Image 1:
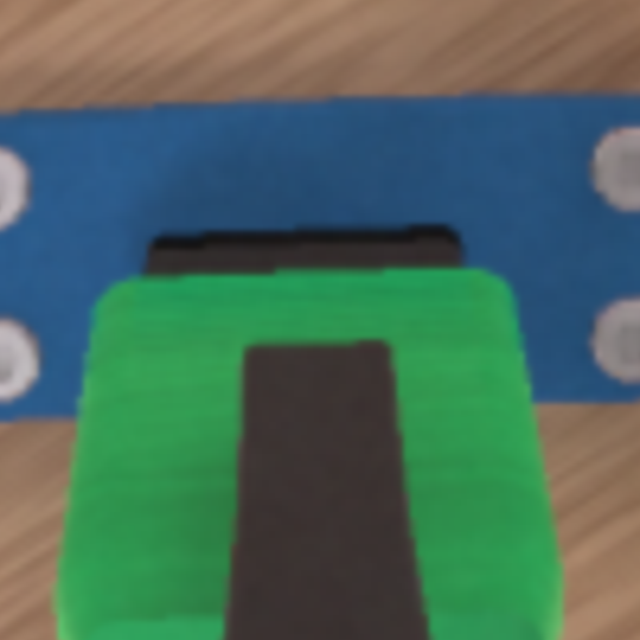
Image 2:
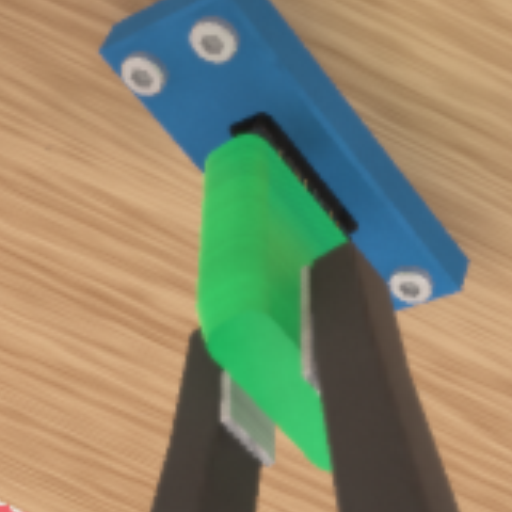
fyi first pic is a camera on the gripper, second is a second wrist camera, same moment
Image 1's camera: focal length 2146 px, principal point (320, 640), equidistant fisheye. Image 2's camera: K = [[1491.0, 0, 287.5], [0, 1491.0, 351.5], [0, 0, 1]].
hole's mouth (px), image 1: (305, 279)
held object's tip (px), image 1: (303, 286)
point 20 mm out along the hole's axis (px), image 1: (306, 321)
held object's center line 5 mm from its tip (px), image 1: (304, 318)
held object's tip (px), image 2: (288, 196)
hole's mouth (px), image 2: (294, 179)
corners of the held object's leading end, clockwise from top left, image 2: (217, 151), (260, 123), (355, 240), (314, 265)
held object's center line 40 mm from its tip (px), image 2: (292, 359)
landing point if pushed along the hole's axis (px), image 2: (295, 179)
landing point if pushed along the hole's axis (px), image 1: (303, 279)
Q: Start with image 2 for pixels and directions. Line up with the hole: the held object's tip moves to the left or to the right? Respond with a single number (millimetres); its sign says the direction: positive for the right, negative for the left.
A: -0.1
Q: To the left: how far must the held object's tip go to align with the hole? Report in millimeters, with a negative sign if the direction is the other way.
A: 0.1
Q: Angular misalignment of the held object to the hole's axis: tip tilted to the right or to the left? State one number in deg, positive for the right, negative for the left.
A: -12
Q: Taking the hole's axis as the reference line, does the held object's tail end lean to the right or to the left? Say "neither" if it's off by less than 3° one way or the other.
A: right
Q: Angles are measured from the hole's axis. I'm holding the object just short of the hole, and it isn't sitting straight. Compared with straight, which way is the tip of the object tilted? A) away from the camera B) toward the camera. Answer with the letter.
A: A
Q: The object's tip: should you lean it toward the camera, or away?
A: toward
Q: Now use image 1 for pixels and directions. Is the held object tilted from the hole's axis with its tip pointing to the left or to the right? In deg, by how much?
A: 0°
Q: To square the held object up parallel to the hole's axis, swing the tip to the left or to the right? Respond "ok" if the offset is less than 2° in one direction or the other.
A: ok
